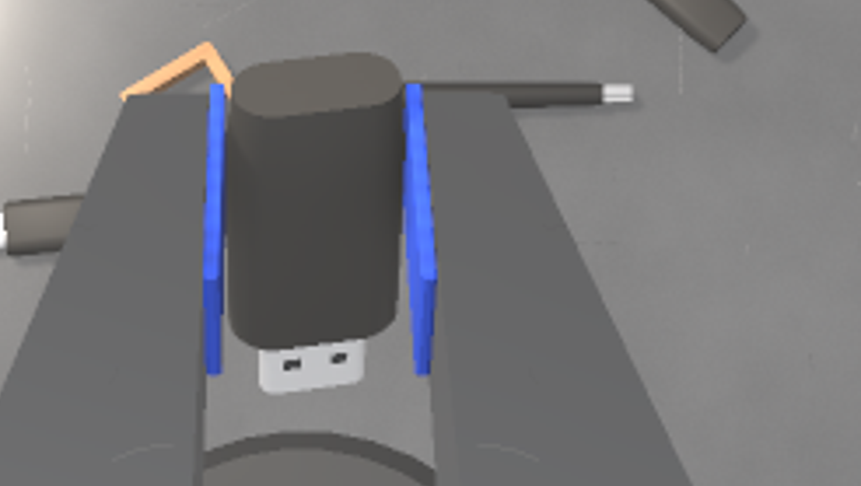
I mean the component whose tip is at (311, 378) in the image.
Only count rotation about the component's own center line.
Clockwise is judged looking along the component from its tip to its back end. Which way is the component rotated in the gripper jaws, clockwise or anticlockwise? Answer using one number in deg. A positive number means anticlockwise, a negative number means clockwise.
-10
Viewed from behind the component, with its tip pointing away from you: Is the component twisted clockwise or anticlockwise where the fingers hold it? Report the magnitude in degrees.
anticlockwise, 10°
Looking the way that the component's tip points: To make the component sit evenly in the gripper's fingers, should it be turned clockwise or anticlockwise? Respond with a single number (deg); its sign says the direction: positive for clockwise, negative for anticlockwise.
+10
